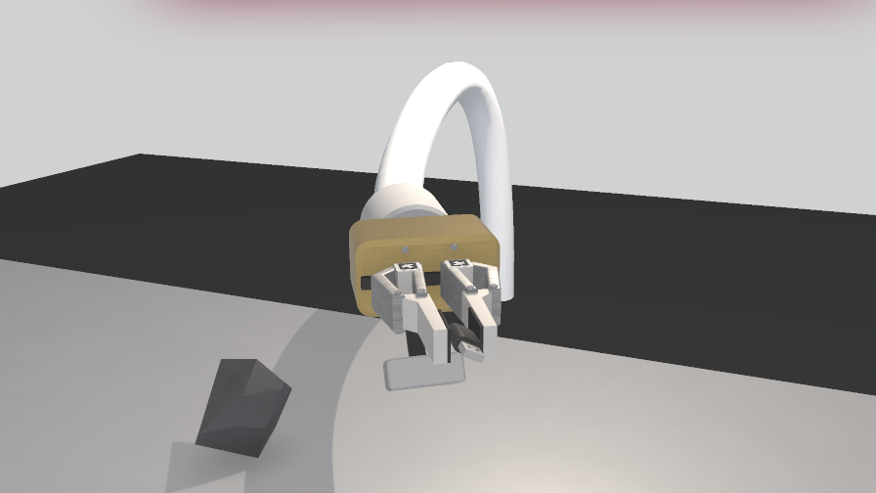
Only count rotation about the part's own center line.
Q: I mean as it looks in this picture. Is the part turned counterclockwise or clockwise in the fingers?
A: clockwise
